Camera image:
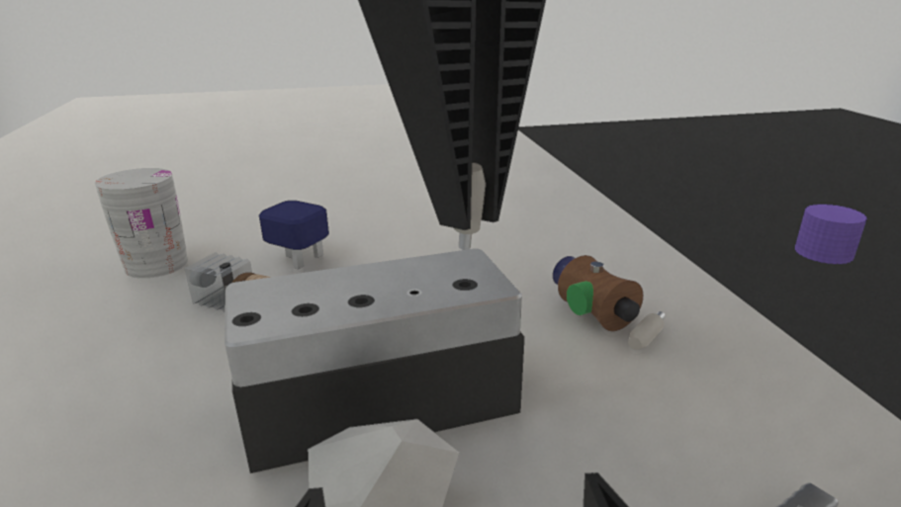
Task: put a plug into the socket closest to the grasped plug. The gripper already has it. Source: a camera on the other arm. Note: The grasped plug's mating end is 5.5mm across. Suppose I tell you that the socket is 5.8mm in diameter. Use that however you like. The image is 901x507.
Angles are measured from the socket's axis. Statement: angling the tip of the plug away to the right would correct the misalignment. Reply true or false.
true
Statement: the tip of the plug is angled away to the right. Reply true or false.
false
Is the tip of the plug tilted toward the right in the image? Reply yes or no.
no
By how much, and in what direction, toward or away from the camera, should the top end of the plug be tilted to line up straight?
11° away from the camera
